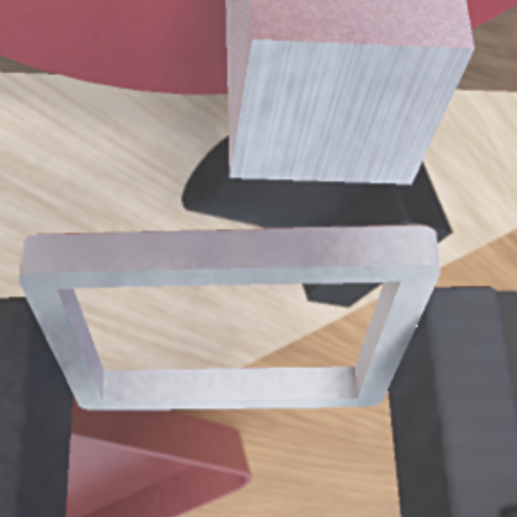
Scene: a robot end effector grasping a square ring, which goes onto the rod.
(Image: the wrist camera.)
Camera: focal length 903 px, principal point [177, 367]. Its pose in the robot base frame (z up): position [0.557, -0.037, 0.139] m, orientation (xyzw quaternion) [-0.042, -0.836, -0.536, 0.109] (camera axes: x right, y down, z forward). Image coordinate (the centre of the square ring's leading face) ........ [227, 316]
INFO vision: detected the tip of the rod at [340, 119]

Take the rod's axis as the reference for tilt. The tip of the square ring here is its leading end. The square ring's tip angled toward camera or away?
toward
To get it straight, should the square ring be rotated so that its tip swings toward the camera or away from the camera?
Away from the camera
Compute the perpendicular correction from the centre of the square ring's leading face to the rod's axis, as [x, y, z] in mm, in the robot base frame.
[-10.4, -14.1, 2.5]
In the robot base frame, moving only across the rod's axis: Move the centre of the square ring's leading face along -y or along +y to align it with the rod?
-y
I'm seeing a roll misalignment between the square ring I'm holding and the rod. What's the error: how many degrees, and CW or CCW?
6.1° CCW
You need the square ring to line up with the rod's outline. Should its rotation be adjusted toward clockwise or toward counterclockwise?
It should be adjusted toward clockwise.
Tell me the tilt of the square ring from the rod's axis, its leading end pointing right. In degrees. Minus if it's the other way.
0.6
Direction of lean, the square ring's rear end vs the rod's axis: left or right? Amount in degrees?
Left, 0.6°
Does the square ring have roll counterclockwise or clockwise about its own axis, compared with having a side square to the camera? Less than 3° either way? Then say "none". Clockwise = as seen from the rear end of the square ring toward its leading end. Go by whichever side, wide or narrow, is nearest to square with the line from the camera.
none
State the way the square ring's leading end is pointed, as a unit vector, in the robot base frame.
[-0.23, -0.06, -0.97]
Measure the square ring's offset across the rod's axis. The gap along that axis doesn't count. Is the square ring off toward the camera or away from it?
away
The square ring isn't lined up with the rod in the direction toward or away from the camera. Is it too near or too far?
Too far
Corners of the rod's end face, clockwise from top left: [252, 39], [474, 48], [411, 183], [229, 177]
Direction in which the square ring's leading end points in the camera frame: [0.01, -0.93, 0.37]
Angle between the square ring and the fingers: 3.5°
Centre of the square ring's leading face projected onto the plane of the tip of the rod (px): [225, 196]
